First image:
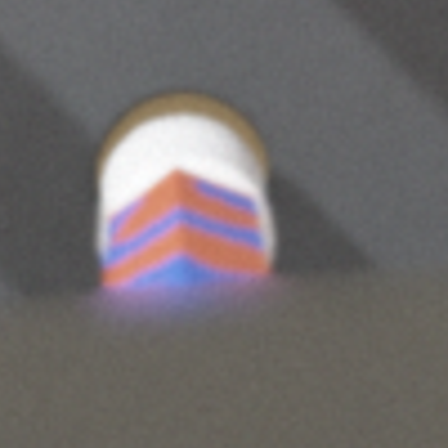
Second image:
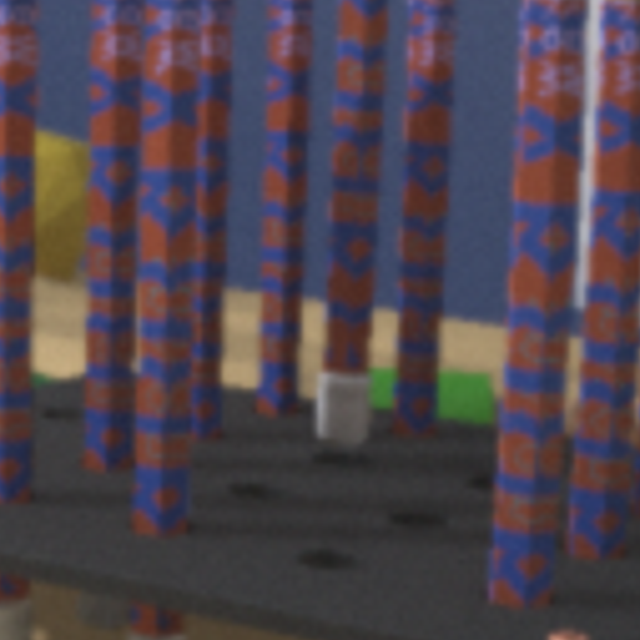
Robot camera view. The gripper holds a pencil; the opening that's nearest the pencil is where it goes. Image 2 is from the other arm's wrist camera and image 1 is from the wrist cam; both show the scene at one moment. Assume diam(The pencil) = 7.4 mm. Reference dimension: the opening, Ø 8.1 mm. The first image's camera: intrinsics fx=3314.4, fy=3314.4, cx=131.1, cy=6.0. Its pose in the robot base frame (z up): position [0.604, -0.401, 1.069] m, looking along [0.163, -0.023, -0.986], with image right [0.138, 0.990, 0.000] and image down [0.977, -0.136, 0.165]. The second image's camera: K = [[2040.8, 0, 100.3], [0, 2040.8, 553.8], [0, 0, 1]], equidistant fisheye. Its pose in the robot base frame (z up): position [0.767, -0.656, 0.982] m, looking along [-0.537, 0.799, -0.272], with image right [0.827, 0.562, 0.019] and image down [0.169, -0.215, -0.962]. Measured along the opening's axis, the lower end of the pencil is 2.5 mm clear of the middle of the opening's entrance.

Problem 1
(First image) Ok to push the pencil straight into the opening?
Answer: Yes. It's lined up and straight, so slide it straight in.
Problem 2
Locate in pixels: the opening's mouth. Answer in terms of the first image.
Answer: [183, 180]
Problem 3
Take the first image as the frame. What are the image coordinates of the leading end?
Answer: [183, 191]
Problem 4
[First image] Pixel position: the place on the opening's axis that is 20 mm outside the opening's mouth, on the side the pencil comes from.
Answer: [190, 286]
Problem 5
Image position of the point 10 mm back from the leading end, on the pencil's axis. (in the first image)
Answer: [187, 245]
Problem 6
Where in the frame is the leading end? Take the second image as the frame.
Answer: [341, 441]
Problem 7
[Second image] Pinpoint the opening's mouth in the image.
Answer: [341, 458]
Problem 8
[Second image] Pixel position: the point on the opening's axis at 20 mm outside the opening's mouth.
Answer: [347, 319]
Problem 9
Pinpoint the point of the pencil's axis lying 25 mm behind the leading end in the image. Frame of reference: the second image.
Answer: [351, 267]
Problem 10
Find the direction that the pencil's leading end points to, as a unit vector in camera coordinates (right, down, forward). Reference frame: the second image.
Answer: [-0.03, 0.96, 0.28]
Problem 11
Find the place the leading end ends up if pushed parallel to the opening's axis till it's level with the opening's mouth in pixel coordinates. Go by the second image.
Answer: [341, 458]
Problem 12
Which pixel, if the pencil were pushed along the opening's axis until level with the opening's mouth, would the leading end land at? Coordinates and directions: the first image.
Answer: [182, 180]
